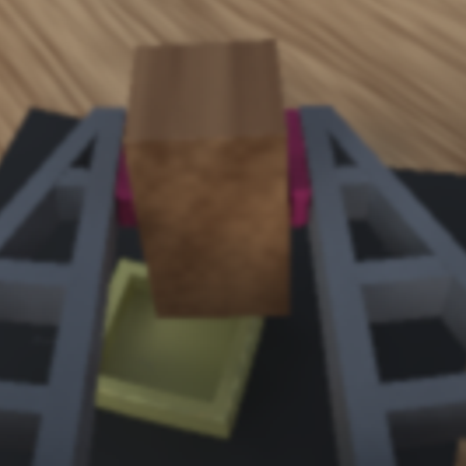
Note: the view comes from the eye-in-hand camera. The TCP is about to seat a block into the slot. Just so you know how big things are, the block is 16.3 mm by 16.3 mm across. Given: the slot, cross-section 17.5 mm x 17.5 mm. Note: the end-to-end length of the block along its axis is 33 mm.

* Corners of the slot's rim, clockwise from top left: (130,273), (245,297), (213,403), (89,372)
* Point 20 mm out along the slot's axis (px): (151,274)
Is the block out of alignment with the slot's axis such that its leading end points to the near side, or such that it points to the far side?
Near side
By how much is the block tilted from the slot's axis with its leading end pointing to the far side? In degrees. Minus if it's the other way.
-9
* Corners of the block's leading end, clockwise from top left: (162,226), (280,221), (288,314), (156,319)
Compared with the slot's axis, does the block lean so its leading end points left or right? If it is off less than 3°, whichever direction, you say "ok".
ok
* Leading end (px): (221,269)
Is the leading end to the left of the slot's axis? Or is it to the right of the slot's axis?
Right
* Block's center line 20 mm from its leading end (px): (212,170)
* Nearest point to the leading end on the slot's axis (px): (159,302)
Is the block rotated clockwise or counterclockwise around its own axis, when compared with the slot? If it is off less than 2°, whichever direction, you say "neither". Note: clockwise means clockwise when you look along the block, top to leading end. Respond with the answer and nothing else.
Counterclockwise
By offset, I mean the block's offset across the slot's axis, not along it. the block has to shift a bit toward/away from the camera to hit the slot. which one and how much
toward, 3.4 mm
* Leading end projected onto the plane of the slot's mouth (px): (226,305)
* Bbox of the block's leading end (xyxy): [156, 221, 288, 319]
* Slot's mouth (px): (169,336)
